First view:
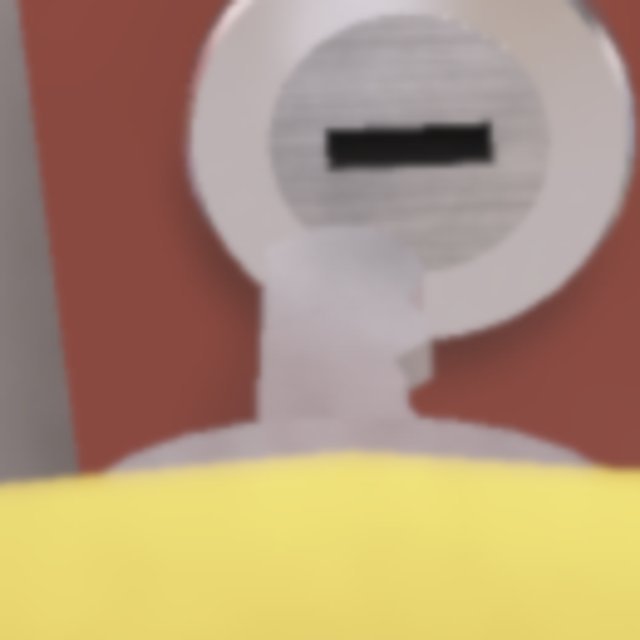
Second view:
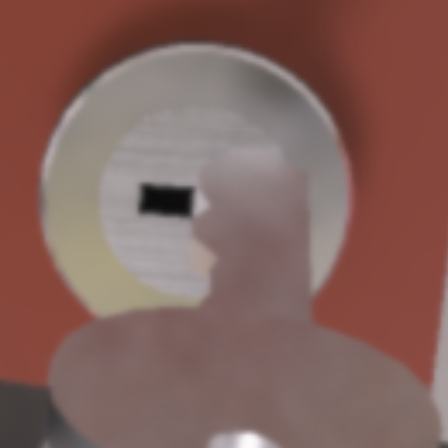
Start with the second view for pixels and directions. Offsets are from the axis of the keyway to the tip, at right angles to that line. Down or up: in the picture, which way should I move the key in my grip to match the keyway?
down
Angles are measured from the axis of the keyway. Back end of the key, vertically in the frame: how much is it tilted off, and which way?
8.5°, down
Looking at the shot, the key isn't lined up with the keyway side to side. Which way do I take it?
Left
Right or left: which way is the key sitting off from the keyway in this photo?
right
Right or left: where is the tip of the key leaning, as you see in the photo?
right
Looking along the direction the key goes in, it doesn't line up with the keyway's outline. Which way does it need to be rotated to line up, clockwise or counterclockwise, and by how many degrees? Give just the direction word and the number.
counterclockwise 2.9
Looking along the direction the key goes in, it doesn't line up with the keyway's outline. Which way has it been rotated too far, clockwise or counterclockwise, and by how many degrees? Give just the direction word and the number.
clockwise 2.9
